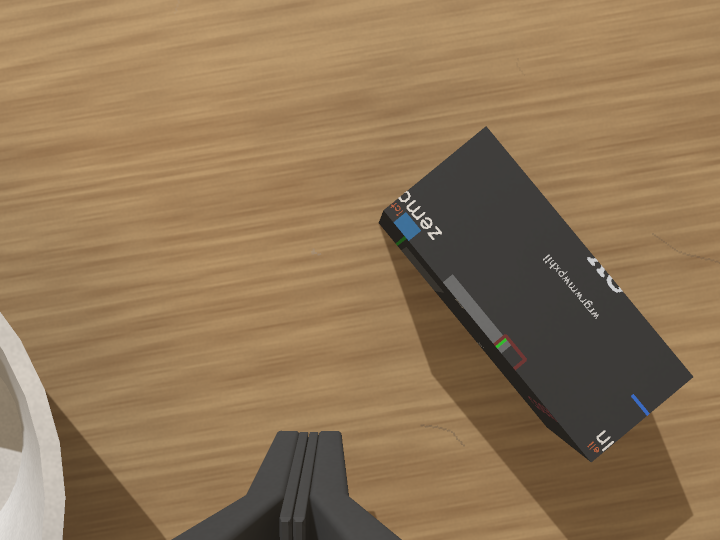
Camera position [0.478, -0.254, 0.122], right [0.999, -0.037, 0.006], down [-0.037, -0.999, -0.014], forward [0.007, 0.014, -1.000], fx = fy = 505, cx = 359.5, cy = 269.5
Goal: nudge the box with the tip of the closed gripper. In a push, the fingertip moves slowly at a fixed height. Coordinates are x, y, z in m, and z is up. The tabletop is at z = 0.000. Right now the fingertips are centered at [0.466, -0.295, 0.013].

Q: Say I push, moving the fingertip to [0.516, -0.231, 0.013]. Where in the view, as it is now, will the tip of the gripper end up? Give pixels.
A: [524, 168]

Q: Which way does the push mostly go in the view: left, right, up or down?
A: up

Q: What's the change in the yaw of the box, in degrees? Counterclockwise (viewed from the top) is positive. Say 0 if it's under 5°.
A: -50

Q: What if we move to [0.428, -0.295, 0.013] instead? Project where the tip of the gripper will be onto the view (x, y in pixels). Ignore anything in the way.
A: [130, 476]

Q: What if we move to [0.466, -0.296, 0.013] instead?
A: [309, 475]

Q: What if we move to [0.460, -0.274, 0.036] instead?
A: [254, 398]

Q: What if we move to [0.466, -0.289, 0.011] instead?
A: [309, 439]
